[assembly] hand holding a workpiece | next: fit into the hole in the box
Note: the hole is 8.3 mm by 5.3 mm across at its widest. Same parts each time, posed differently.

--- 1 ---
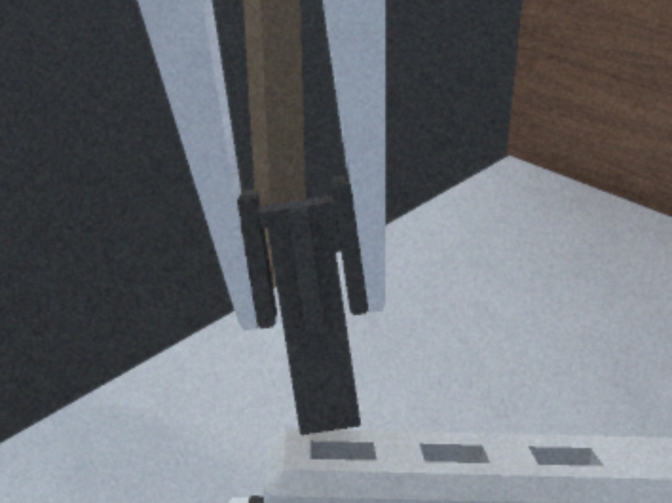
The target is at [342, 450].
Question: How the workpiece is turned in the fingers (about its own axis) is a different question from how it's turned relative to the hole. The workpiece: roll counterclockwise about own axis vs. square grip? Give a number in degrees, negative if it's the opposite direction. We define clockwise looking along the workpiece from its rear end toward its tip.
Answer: 2
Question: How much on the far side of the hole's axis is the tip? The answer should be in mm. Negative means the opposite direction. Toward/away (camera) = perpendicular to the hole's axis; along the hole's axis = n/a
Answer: 3.1
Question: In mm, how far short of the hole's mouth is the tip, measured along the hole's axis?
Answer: 2.1 mm

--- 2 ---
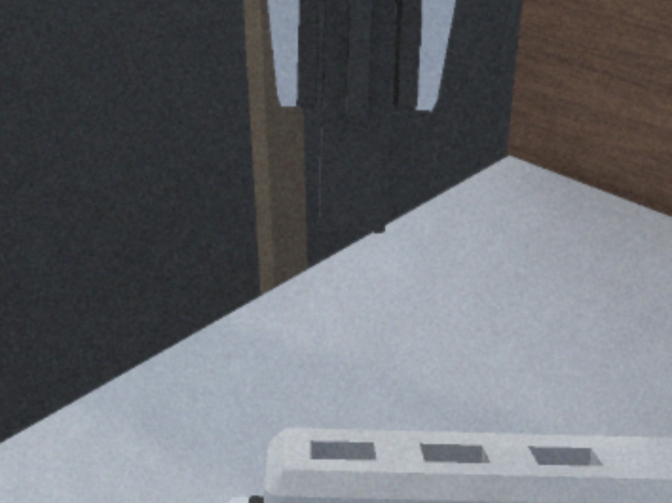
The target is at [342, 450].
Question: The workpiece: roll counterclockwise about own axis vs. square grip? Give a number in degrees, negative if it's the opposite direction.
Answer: 0
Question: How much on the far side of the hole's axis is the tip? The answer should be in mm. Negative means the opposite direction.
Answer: 0.0
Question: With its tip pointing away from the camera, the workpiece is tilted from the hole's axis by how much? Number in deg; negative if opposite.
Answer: 0
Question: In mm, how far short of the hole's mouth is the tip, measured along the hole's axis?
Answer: 28.9 mm

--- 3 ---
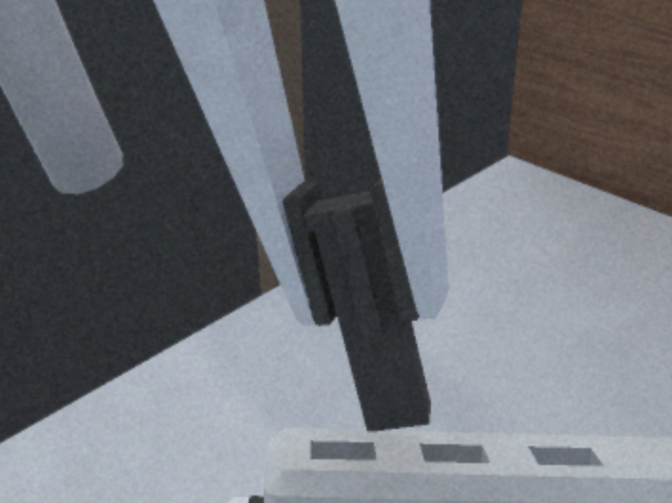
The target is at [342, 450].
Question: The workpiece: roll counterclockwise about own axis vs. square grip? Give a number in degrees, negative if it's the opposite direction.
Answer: 13
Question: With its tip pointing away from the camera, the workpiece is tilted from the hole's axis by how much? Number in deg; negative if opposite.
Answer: 8
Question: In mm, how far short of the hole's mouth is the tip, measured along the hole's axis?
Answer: 4.5 mm

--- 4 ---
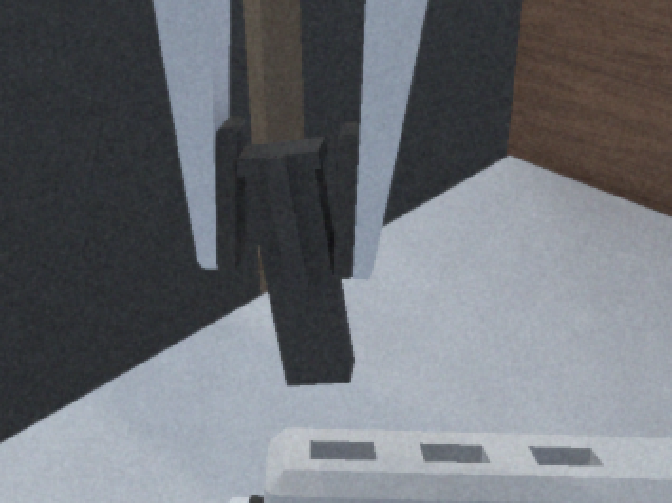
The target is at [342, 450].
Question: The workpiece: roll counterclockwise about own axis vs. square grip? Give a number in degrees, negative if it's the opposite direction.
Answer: -3
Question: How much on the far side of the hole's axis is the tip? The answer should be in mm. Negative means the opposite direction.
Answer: -2.2
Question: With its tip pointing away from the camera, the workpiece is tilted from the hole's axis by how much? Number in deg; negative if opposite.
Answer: 11
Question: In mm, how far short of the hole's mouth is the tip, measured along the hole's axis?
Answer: 10.8 mm

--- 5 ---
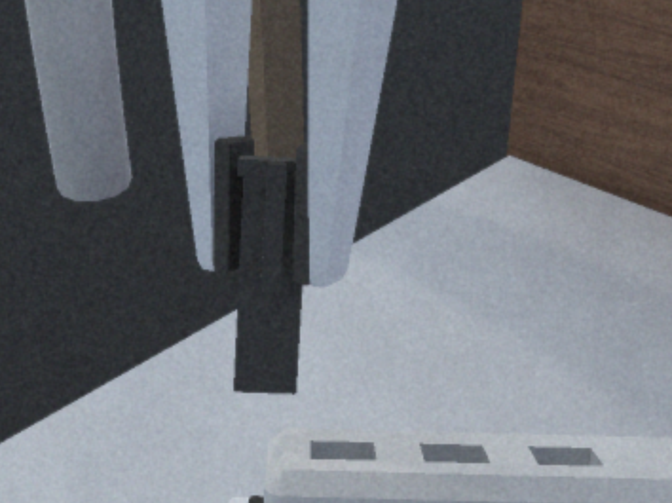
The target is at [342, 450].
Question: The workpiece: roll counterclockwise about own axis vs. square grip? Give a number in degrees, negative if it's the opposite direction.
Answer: 30
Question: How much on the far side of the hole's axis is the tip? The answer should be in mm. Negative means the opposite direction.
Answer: 2.0
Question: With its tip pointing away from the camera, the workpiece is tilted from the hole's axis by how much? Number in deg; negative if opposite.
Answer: -1
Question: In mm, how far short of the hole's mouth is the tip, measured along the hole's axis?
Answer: 7.4 mm

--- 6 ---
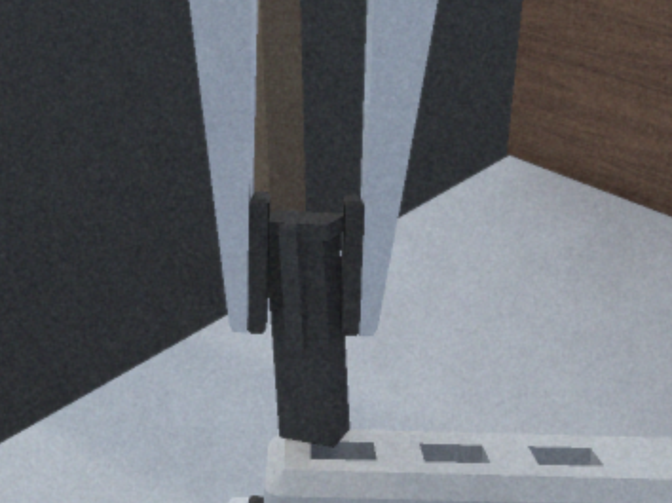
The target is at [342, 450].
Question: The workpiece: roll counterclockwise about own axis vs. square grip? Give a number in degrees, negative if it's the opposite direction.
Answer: -26
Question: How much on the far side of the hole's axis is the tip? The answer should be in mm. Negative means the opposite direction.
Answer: 3.1
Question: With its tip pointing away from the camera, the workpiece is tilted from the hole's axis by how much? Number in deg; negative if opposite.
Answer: 4
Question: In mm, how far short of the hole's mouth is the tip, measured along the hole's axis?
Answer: 0.6 mm

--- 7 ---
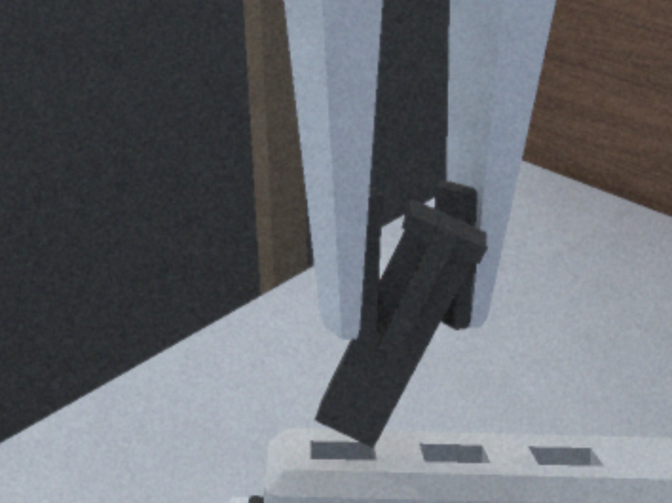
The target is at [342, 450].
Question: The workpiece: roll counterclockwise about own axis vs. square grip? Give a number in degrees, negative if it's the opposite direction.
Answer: -32
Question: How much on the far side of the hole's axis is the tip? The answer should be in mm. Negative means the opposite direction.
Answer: -2.3
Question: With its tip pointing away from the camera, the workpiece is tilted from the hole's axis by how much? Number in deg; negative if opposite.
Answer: 12
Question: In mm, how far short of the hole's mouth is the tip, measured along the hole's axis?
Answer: 4.5 mm

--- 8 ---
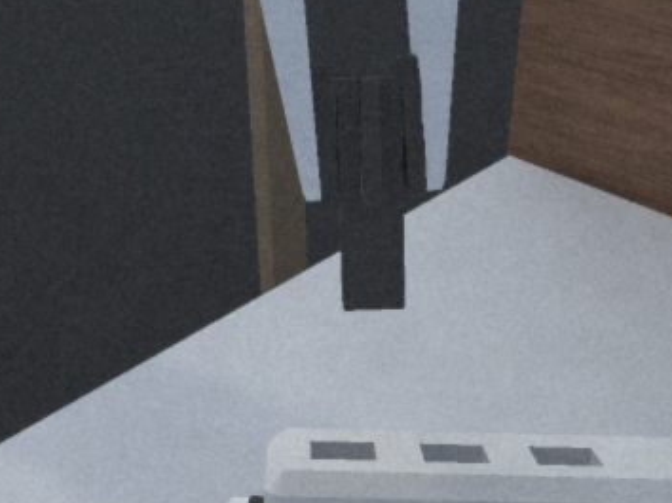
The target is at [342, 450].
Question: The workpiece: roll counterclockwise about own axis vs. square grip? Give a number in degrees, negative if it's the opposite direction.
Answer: 0
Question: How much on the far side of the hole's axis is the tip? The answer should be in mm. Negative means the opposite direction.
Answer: 5.5
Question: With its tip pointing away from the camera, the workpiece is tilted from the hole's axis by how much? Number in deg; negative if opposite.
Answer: 0
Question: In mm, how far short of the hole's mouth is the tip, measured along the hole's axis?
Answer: 17.8 mm
